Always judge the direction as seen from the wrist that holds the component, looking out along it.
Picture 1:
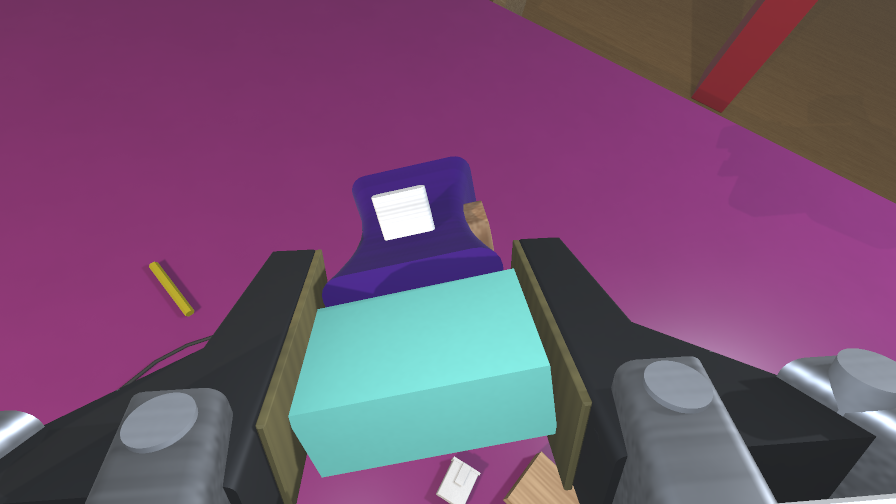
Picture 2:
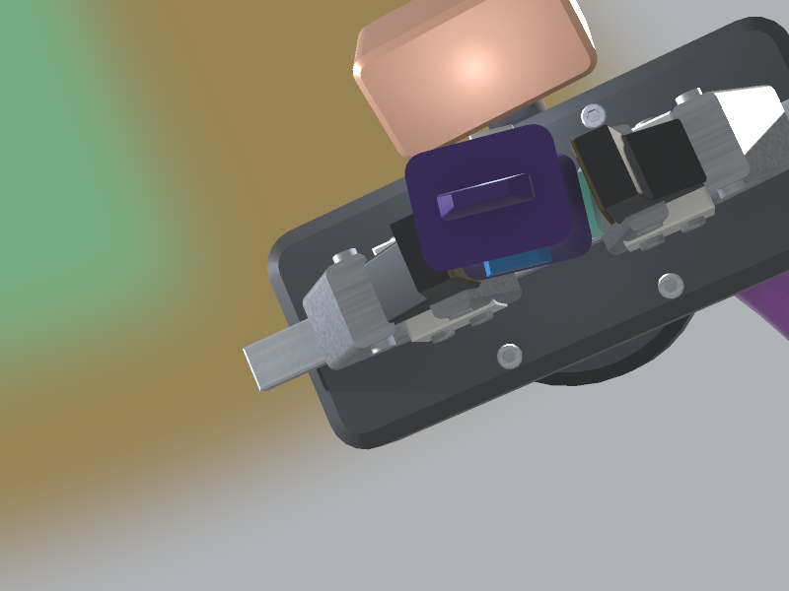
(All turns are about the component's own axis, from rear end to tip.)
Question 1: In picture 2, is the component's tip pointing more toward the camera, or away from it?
Toward
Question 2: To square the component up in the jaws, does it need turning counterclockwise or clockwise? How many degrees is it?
11° clockwise
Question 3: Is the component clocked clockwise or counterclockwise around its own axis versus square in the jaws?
Counterclockwise
